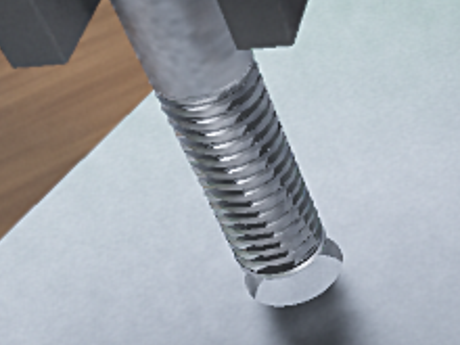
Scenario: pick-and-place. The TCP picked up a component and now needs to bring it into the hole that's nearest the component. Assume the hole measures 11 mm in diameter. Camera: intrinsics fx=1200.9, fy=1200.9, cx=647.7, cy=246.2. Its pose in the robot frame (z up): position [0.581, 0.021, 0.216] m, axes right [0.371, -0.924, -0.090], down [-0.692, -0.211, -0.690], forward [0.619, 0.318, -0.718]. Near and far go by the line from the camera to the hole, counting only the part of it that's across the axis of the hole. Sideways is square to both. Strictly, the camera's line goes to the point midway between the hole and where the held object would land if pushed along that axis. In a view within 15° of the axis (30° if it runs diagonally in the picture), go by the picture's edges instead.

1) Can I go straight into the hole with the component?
Yes. It's lined up and straight, so push it straight in.

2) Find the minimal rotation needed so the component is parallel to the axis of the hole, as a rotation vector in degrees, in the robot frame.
[0, 0, 0]

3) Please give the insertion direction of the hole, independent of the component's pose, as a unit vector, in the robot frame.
[0.00, 0.00, -1.00]
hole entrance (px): (294, 268)
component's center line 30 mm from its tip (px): (182, 23)
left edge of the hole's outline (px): (246, 288)
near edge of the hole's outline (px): (307, 300)
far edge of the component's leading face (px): (271, 223)
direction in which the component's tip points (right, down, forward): [0.09, 0.69, 0.72]
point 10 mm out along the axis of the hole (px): (265, 205)
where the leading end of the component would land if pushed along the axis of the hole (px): (292, 271)
